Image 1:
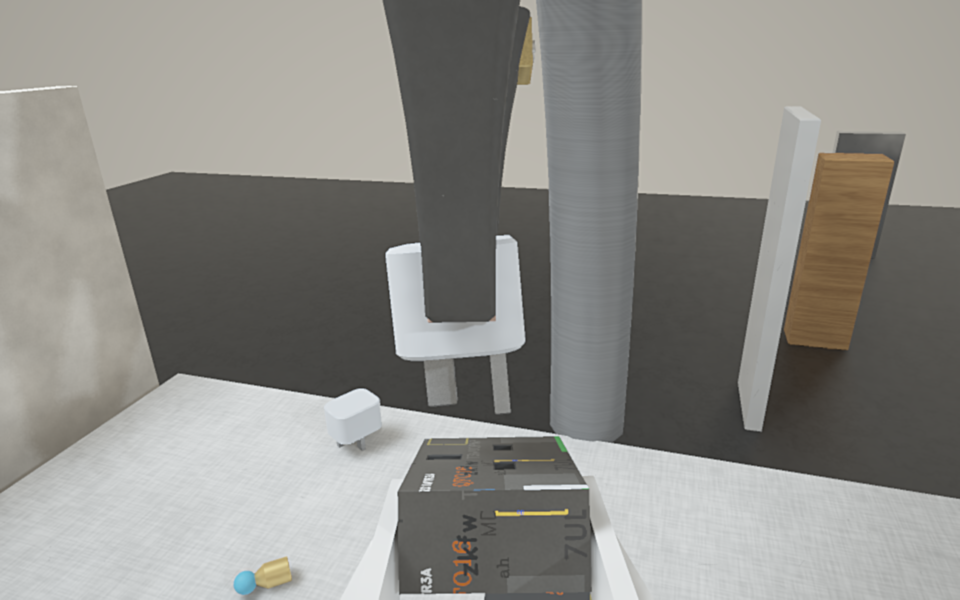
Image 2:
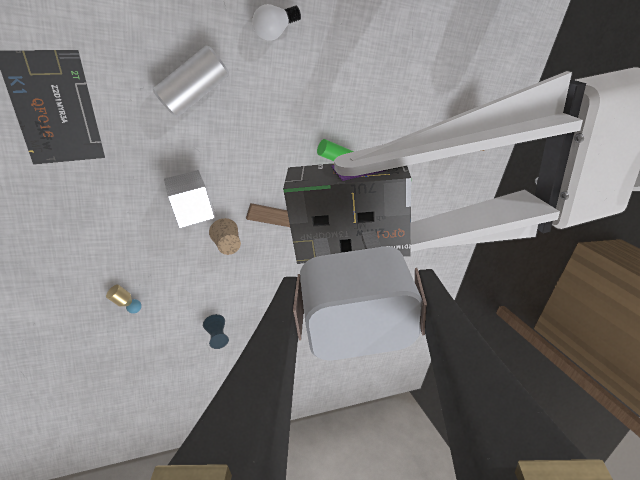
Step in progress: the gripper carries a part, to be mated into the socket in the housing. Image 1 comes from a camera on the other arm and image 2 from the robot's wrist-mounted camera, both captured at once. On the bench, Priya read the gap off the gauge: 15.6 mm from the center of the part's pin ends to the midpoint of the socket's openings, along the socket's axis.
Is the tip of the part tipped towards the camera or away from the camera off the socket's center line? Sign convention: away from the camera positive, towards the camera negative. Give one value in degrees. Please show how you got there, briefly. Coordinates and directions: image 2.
Tip at [345, 253]
30 mm back along its center line: [357, 299]
If it were straight, that would be at [346, 297]
The difference has a component of 3.2 px away from the camera
At about 1.81 px/mm, that's 3.2 / 1.81 = 1.8 mm
Its rear end leans asin(1.8 / 30) = 3° that way, so its tip points towards the camera
=> -3

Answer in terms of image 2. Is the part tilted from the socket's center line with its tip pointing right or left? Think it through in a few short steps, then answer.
Tip at [345, 253]
30 mm back along its center line: [357, 299]
If it were straight, that would be at [346, 297]
The difference has a component of 10.9 px right
At about 2.45 px/mm, that's 10.9 / 2.45 = 4.4 mm
Its rear end leans asin(4.4 / 30) = 8° that way, so its tip points left
=> Left
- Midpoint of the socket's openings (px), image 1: [470, 456]
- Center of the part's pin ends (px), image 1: [469, 402]
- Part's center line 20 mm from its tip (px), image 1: [462, 333]
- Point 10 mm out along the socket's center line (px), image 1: [469, 421]
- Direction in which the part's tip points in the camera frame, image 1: [0.09, 0.99, 0.12]
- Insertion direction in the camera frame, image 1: [0.02, 1.00, -0.02]
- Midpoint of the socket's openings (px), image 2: [344, 235]
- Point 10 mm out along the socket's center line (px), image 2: [344, 246]
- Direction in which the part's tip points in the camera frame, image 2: [-0.12, -0.60, 0.79]
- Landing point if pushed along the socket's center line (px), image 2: [345, 235]
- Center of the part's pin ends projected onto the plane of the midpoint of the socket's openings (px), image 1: [470, 456]
